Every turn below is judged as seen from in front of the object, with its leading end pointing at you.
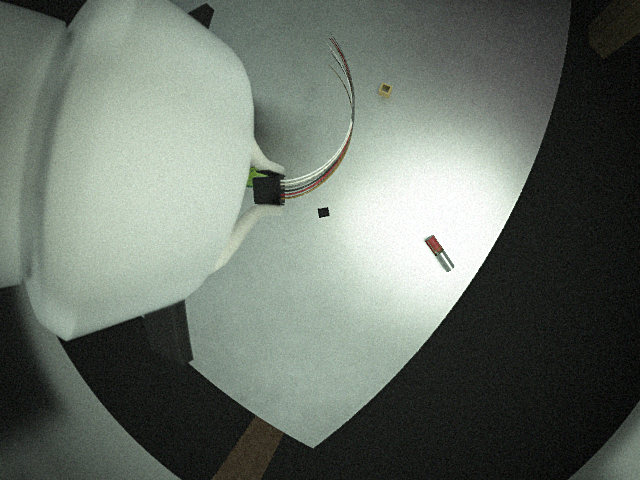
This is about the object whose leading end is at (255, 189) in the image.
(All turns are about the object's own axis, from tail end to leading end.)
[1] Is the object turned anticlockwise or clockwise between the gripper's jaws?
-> Clockwise
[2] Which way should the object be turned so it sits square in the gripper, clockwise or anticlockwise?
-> Anticlockwise
